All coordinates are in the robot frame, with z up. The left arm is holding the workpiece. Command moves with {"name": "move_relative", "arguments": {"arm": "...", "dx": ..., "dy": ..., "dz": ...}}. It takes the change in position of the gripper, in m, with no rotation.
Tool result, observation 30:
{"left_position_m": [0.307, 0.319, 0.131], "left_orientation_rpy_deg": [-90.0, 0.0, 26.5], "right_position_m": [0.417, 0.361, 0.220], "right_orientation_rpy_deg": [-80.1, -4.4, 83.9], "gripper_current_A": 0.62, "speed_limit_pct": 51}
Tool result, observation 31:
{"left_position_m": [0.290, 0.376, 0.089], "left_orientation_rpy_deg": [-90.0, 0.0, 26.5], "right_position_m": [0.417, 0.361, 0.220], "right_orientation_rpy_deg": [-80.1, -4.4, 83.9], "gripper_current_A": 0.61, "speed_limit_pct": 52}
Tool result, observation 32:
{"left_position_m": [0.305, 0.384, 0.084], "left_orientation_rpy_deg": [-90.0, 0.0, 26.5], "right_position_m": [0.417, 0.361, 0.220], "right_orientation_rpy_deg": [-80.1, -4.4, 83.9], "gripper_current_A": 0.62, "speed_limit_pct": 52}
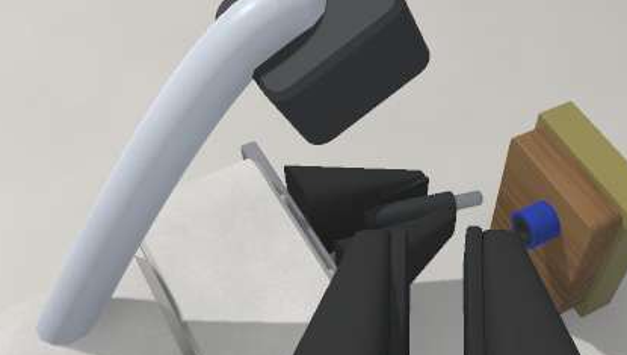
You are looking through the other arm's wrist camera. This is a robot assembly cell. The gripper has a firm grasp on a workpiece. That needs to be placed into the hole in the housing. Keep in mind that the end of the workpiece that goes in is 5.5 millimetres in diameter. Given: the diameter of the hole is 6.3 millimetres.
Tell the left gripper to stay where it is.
{"name": "move_relative", "arguments": {"arm": "left", "dx": 0.000, "dy": 0.000, "dz": 0.000}}
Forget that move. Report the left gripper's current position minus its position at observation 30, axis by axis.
[-0.002, 0.065, -0.047]
